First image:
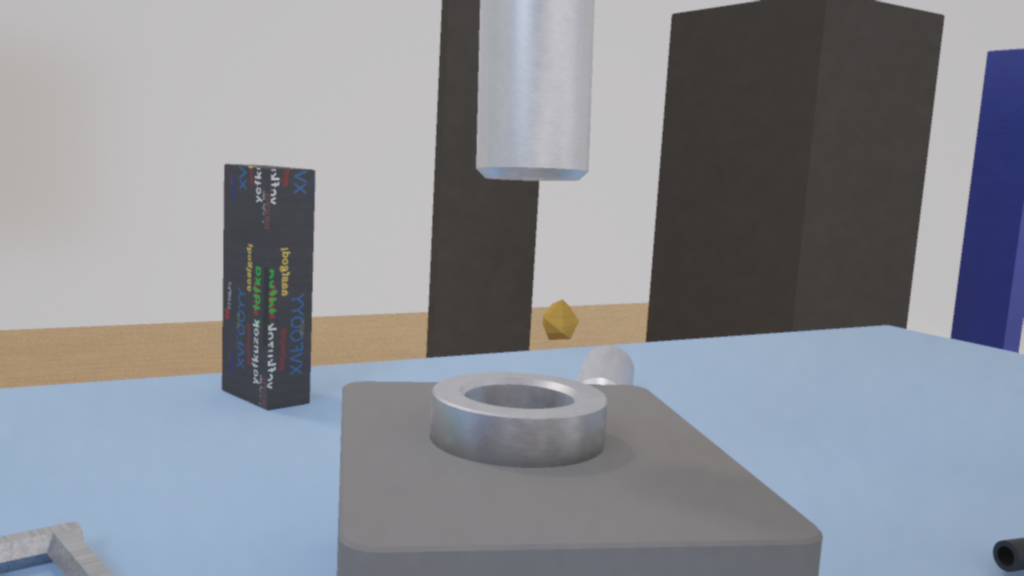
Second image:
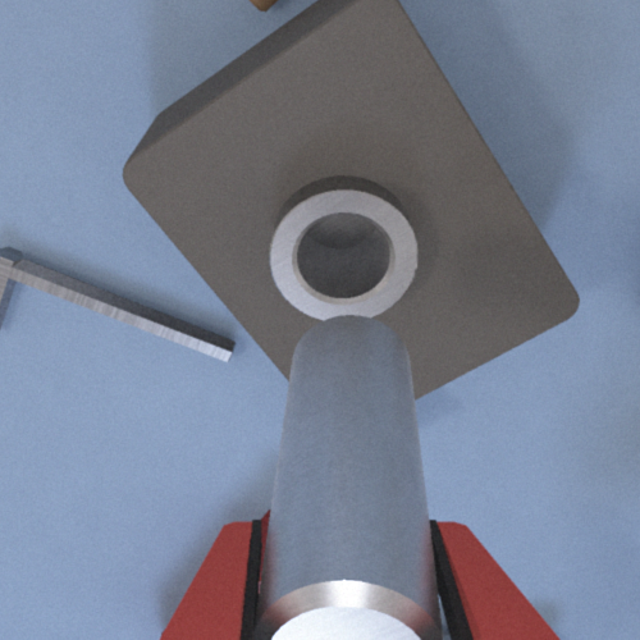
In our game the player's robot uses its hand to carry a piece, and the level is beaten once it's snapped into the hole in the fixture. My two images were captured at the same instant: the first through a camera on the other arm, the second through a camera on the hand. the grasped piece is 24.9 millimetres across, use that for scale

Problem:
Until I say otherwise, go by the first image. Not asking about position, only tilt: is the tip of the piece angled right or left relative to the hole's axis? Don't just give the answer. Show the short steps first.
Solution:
Tip at (532, 179)
30 mm back along its center line: (536, 40)
If it were straight, that would be at (540, 39)
The difference has a component of 4.1 px left
At about 4.59 px/mm, that's 4.1 / 4.59 = 0.9 mm
Its rear end leans asin(0.9 / 30) = 2° that way, so its tip points right
Answer: right
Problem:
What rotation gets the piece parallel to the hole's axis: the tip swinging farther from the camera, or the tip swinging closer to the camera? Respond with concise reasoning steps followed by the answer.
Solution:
Tip at (532, 179)
30 mm back along its center line: (536, 40)
If it were straight, that would be at (540, 39)
The difference has a component of 1.0 px farther from the camera
At about 0.57 px/mm, that's 1.0 / 0.57 = 1.8 mm
Its rear end leans asin(1.8 / 30) = 3° that way, so its tip points closer to the camera
Answer: farther
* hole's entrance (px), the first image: (520, 392)
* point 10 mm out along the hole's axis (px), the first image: (522, 349)
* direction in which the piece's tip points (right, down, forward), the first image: [-0.03, 1.00, 0.09]
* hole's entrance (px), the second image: (343, 260)
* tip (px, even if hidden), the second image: (350, 362)
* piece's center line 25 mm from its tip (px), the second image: (350, 434)
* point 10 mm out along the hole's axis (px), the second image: (344, 277)
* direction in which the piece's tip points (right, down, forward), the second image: [0.07, -0.40, 0.92]
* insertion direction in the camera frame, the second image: [0.02, -0.43, 0.90]
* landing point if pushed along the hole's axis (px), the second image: (343, 260)
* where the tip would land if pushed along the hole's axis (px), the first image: (519, 392)
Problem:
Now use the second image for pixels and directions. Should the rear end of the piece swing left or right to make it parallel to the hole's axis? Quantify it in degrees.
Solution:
3° right
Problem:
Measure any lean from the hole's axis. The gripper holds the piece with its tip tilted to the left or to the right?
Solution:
The tip is tilted to the right.
